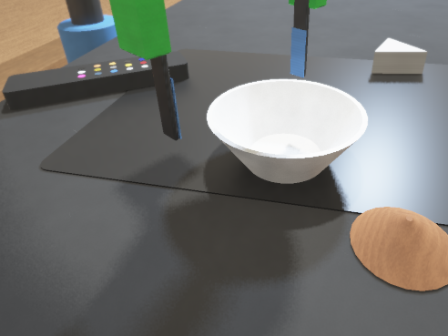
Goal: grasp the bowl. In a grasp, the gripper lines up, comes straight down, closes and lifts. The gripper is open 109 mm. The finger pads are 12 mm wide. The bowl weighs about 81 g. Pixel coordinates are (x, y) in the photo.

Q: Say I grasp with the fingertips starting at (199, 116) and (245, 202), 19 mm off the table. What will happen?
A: A finger catches its edge, and pushes it aside.
